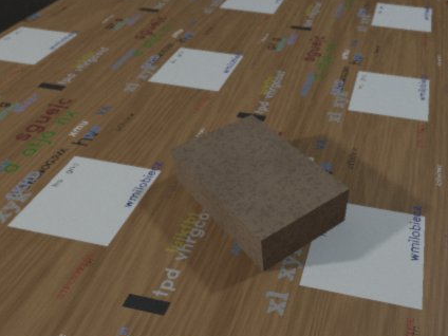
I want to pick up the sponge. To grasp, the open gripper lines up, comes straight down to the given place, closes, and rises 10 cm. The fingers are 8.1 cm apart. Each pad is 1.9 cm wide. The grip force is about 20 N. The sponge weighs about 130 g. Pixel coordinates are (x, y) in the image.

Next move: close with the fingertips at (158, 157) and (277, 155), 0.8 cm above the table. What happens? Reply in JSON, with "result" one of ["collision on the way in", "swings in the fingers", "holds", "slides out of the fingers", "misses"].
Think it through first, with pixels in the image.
Way in: a finger hits the sponge at (279, 142).
Answer: {"result": "collision on the way in"}
